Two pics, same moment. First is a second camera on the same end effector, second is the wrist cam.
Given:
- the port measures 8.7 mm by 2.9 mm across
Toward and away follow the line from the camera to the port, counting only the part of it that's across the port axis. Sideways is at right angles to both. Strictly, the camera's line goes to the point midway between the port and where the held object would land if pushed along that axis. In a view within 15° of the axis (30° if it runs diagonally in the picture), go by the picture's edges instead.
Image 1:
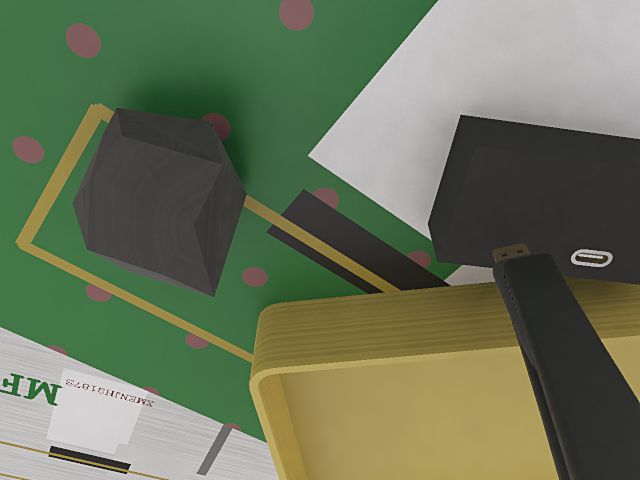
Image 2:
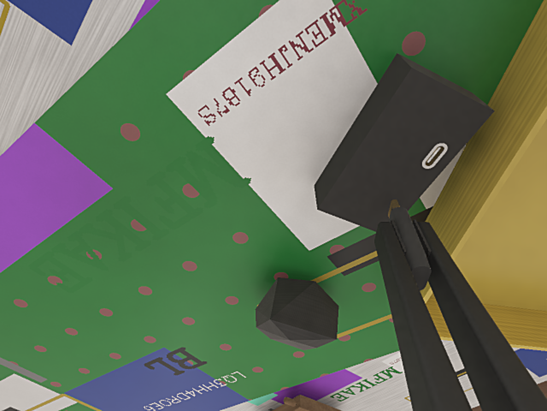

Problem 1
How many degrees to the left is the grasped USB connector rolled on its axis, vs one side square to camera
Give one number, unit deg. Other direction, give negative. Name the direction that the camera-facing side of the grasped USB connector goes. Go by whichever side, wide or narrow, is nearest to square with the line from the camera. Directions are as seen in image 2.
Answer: -26
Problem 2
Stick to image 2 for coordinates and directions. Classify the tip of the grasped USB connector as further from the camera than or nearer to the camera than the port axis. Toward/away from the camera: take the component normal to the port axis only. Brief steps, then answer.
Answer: Image 2: tip at [392, 207], port at [434, 156]
Image 1: tip at [508, 249], port at [591, 258]
Let g be the gap along the axis, d the offset away from image 2's camera, and s the offset to the right in image 2
s ≈ -21.4 mm
In image 2 it looks 8.3 mm out along the axis: 0.6 g + 0.8 d + 0.1 s = 8.3
In image 1 it looks -15.2 mm across the axis (right is positive): -0.97 d + 0.22 s = -15.2
Solving: g = 3.0 mm, d = 10.8 mm
Answer: Further
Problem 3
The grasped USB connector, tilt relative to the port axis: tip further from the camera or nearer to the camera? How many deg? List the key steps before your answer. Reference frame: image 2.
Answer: Tip at [392, 207]
30 mm back along its center line: [413, 263]
If it were straight, that would be at [416, 264]
The difference has a component of 2.3 px nearer to the camera
At about 2.16 px/mm, that's 2.3 / 2.16 = 1.1 mm
Its tail end leans asin(1.1 / 30) = 2° that way, so its tip points further from the camera
Answer: 2° further
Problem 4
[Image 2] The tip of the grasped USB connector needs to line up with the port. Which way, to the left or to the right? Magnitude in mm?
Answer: 21.4 mm right
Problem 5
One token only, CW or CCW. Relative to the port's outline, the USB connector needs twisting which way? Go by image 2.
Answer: CW
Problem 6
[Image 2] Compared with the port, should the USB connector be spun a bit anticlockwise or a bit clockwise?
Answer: clockwise
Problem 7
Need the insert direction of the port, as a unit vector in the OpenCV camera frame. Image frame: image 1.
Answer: [0.00, -0.60, 0.80]
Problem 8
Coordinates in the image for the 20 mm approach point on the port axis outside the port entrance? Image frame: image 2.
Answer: [456, 187]
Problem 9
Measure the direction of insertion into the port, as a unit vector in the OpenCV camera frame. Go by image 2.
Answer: [0.02, -0.60, 0.80]
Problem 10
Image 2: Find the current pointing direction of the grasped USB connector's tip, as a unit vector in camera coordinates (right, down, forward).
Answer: [0.05, -0.59, 0.81]
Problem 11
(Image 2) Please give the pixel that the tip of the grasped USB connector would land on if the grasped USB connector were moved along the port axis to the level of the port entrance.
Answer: [390, 202]
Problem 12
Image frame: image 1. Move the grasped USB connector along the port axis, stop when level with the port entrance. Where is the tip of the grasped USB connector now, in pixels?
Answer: [505, 241]
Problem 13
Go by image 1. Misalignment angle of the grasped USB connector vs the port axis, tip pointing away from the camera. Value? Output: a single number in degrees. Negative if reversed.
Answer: 2
